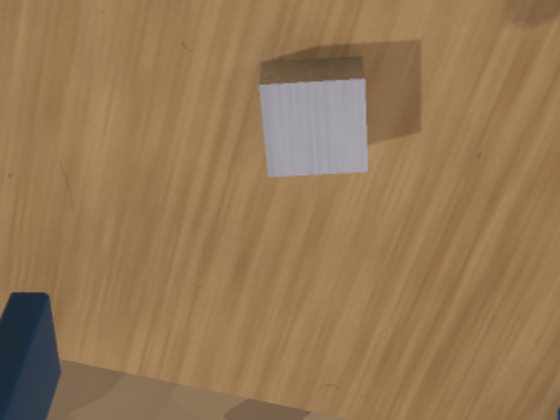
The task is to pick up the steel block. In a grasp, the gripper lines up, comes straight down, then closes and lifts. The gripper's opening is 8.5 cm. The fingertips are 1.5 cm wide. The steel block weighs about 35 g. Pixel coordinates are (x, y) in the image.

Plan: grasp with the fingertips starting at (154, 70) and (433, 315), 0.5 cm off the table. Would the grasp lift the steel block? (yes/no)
no
